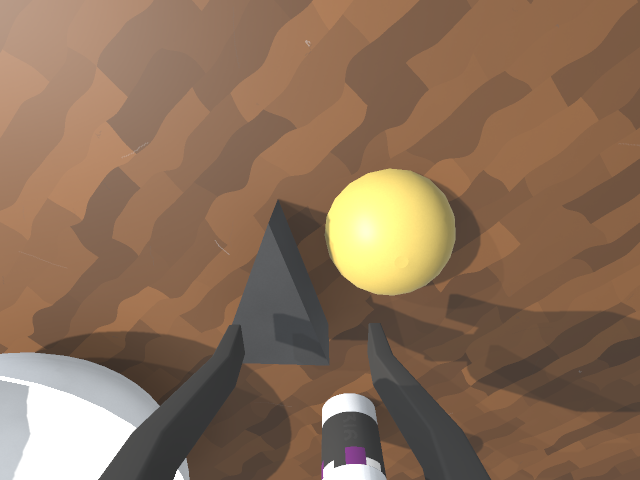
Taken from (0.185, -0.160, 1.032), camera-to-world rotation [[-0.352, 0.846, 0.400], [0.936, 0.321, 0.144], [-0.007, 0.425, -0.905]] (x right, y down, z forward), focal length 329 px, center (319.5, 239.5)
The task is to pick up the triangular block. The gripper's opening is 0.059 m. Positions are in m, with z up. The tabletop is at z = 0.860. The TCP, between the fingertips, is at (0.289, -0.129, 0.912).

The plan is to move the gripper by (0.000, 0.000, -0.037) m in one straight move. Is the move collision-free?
No.

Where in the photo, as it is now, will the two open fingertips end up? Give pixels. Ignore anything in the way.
(257, 294) and (359, 293)

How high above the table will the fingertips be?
0.014 m

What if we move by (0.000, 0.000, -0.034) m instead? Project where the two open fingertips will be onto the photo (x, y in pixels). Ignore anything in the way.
(256, 297) and (360, 296)

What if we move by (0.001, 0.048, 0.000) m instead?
(336, 369) and (456, 367)

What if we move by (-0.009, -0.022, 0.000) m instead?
(200, 311) and (330, 309)
